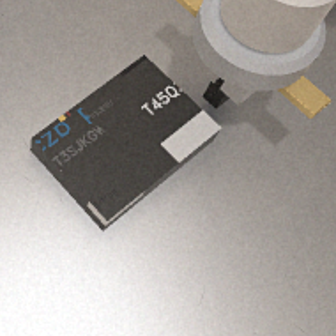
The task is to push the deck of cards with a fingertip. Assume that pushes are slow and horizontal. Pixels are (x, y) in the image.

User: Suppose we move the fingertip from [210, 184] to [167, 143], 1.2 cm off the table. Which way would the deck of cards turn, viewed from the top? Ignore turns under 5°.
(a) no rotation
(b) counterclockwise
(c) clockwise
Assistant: b
